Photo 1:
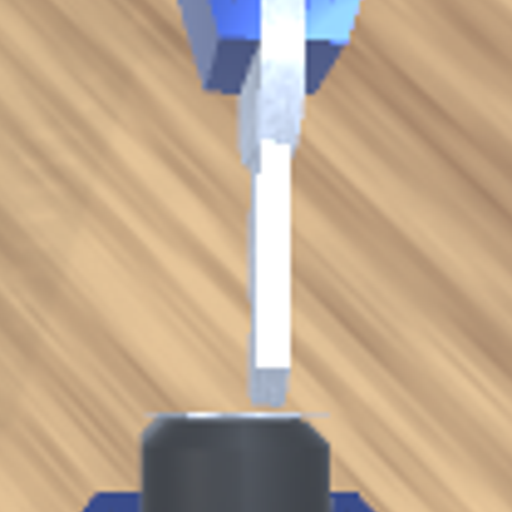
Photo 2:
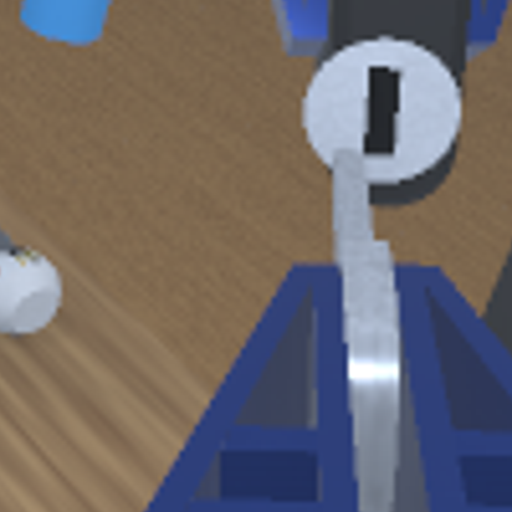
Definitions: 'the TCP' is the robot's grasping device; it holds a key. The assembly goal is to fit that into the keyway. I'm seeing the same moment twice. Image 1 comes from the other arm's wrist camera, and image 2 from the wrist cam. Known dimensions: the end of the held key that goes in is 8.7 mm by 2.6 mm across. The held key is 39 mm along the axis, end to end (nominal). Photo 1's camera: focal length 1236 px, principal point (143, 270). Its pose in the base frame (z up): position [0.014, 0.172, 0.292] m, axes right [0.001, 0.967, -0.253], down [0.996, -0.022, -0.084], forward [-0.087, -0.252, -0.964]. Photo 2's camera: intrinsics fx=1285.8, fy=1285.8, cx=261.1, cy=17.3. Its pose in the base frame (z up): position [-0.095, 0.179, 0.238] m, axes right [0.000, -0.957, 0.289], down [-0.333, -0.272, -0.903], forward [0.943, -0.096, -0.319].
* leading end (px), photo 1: (267, 405)
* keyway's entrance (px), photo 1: (237, 414)
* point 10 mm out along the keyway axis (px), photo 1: (236, 287)
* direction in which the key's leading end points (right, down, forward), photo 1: [-0.02, 0.99, -0.13]
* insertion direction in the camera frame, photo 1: [0.00, 1.00, -0.09]
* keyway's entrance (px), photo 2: (382, 112)
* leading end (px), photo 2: (346, 175)
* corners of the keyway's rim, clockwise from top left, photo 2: (369, 66), (401, 68), (394, 156), (363, 155)
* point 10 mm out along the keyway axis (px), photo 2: (392, 158)
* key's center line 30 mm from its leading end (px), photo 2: (362, 373)
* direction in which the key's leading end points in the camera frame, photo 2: [0.02, -0.37, 0.93]
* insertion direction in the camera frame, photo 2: [0.00, -0.34, 0.94]
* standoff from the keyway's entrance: 1 mm
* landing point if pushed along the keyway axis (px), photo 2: (345, 173)
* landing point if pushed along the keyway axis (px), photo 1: (267, 412)
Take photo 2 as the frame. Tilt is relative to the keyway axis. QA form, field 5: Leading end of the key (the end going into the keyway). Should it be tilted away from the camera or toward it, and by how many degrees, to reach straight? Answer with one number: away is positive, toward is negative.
2°
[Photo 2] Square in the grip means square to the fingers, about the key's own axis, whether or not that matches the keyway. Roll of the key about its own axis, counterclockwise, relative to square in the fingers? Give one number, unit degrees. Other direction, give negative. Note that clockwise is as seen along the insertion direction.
0
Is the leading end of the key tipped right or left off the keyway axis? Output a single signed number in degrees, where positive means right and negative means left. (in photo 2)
2
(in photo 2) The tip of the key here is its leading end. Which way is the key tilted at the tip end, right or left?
Right
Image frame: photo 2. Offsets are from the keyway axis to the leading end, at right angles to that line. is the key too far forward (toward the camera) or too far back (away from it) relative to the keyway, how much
too far back, 6 mm
